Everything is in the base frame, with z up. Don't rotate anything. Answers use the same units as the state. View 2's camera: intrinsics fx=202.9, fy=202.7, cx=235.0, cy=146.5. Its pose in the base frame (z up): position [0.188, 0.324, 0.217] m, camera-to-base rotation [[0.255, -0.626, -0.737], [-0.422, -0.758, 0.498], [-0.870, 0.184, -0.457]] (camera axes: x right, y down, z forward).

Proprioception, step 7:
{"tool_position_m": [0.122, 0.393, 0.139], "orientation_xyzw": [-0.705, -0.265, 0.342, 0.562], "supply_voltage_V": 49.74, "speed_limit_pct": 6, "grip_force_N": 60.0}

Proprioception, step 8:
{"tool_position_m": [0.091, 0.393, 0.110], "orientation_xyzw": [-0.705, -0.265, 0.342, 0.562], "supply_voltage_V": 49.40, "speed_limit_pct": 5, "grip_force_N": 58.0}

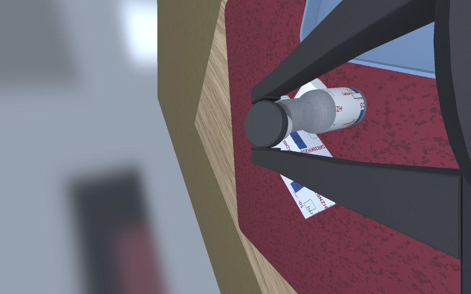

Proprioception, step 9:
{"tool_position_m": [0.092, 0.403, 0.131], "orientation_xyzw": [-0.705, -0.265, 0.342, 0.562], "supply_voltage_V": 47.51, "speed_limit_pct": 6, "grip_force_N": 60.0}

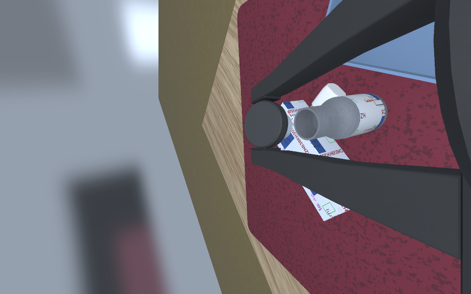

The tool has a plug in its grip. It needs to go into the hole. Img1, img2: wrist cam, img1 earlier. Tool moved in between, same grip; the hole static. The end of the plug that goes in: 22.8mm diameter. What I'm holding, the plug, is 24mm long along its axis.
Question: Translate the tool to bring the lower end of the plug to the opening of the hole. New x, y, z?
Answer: [0.090, 0.402, 0.104]
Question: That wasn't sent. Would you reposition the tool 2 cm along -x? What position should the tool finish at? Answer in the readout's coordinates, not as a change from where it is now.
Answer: [0.072, 0.403, 0.131]
